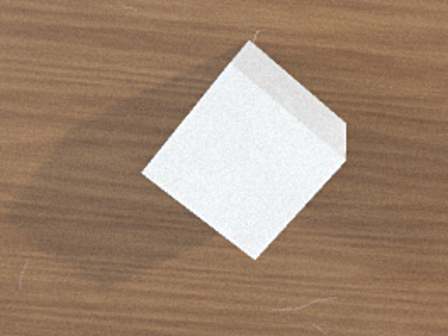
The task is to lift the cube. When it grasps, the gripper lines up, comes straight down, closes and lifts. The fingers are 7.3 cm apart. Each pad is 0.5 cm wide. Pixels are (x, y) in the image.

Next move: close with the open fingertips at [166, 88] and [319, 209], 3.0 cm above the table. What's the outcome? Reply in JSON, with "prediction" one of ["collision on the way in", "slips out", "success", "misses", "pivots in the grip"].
{"prediction": "success"}
